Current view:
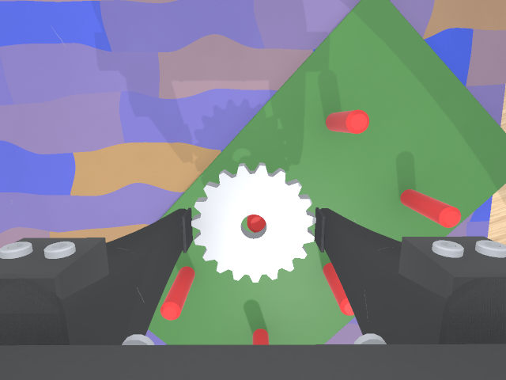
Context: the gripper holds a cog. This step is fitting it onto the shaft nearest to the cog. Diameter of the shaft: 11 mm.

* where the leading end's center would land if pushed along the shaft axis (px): [253, 220]
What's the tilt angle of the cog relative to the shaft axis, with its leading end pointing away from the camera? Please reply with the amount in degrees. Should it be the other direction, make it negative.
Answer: -3
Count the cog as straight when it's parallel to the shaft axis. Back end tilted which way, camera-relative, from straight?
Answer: Away from the camera.
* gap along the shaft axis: 1.8 mm
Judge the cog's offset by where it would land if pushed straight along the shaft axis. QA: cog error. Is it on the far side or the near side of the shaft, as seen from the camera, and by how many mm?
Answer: Near side, 2.1 mm
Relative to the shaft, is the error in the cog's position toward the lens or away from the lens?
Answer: Toward the lens
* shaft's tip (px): [257, 223]
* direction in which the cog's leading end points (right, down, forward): [0.01, -0.25, 0.97]
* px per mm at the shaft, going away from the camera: 1.9
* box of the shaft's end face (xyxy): [250, 216, 265, 230]
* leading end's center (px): [253, 221]
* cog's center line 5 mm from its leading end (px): [253, 224]
